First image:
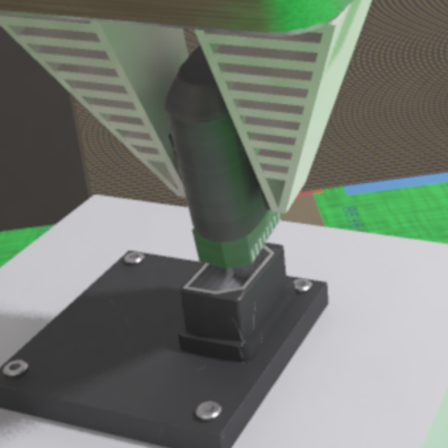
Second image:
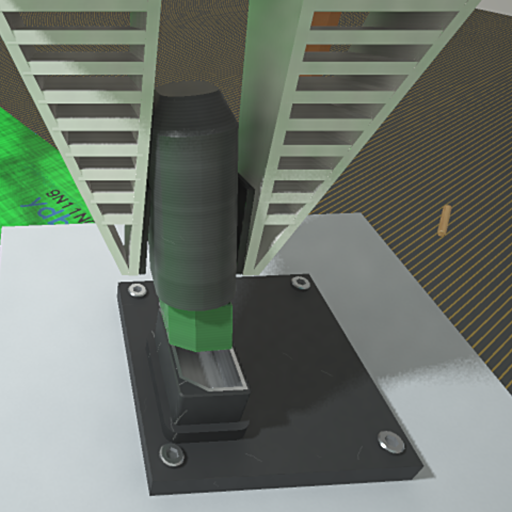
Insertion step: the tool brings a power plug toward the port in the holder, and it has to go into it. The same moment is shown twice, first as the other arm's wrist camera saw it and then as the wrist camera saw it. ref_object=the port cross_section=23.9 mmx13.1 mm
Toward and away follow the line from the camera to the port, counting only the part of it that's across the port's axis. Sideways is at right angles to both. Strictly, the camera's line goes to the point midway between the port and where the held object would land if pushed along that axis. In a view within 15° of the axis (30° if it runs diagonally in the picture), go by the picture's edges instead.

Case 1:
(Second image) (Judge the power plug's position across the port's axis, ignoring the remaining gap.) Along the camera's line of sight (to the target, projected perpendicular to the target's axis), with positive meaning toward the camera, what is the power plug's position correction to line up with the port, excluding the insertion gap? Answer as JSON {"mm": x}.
{"mm": -1.7}
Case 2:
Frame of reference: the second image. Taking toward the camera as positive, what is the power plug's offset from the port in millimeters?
1.7 mm
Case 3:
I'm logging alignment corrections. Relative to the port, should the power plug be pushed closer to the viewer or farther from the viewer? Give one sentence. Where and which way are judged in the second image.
It should be pushed farther from the viewer.
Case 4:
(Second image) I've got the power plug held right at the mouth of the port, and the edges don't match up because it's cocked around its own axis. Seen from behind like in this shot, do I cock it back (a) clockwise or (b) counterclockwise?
b
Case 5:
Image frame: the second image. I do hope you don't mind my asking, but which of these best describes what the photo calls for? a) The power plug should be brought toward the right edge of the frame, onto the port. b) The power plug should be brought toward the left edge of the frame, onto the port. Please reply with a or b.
a
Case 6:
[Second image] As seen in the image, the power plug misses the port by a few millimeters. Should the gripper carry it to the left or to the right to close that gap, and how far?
To the right, 3.6 mm
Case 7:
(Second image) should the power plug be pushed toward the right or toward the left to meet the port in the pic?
toward the right
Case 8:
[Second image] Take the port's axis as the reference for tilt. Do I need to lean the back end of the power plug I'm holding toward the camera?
Yes.
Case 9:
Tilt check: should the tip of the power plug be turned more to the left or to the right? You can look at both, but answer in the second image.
left
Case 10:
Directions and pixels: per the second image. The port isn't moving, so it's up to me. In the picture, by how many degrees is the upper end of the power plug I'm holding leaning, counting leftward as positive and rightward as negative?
11.1°
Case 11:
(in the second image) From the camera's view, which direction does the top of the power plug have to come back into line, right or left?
Right
